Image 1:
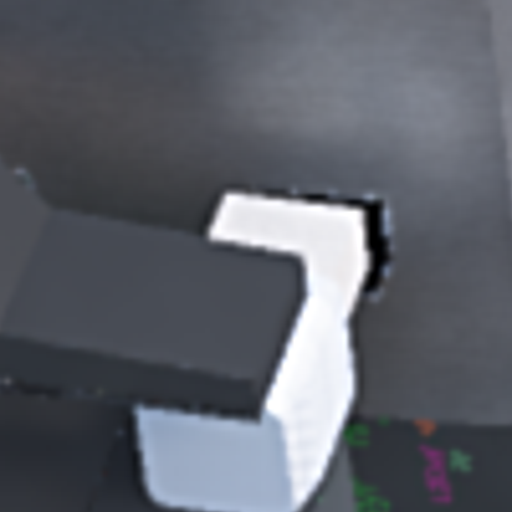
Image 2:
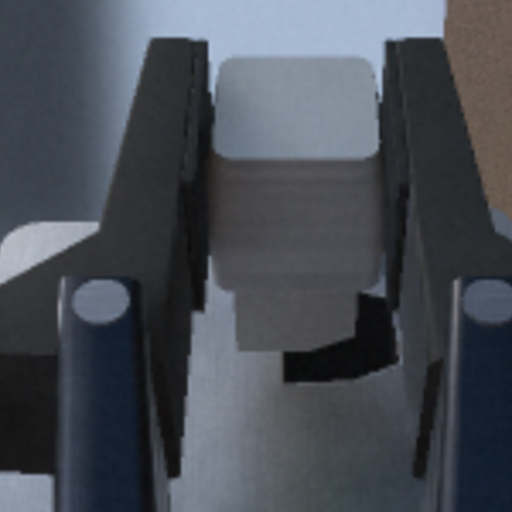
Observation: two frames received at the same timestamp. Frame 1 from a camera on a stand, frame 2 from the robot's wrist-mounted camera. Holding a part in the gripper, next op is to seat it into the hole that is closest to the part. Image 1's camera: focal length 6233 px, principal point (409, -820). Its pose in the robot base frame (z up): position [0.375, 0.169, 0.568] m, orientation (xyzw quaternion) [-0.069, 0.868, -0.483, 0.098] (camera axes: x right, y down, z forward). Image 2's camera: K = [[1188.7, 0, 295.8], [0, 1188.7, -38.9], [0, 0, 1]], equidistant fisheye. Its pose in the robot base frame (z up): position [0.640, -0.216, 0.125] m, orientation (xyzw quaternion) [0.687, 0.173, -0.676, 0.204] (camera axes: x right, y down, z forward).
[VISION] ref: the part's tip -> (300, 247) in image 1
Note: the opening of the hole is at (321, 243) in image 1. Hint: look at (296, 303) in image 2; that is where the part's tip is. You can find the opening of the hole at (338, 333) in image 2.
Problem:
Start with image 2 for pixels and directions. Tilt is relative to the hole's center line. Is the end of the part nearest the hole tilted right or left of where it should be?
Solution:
left
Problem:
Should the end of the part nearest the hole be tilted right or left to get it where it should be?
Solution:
right
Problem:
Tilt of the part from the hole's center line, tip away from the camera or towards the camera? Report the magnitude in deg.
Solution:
away, 3°
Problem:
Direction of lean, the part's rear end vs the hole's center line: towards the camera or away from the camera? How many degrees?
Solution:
towards, 3°
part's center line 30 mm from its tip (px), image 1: (219, 446)
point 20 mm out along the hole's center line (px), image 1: (279, 369)
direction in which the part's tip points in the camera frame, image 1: [0.26, -0.55, 0.79]
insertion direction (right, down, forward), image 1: [0.21, -0.52, 0.82]
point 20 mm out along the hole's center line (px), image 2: (336, 217)
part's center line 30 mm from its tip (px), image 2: (296, 116)
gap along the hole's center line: 6.4 mm
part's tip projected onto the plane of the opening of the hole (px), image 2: (298, 338)
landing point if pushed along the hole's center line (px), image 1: (313, 208)
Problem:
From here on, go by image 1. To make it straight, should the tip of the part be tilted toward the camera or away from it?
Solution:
The tip should be tilted 3° away from the camera.
